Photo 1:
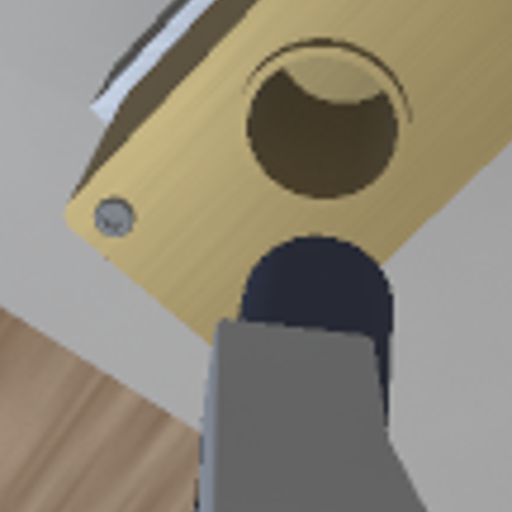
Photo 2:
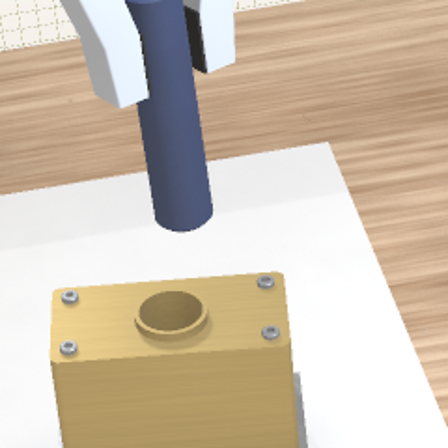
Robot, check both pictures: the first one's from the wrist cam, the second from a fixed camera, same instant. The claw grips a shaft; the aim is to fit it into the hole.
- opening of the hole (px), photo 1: (322, 129)
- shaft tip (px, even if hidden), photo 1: (318, 299)
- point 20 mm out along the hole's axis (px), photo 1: (307, 191)
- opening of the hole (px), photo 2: (170, 310)
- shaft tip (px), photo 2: (184, 217)
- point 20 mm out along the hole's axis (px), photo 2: (164, 255)
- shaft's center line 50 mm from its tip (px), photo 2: (162, 71)
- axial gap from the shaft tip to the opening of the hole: 26.6 mm
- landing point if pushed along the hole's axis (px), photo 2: (192, 291)
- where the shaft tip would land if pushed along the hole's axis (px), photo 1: (336, 208)

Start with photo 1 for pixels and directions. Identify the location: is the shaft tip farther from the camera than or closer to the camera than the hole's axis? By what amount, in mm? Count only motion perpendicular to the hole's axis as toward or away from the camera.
farther, 10.0 mm
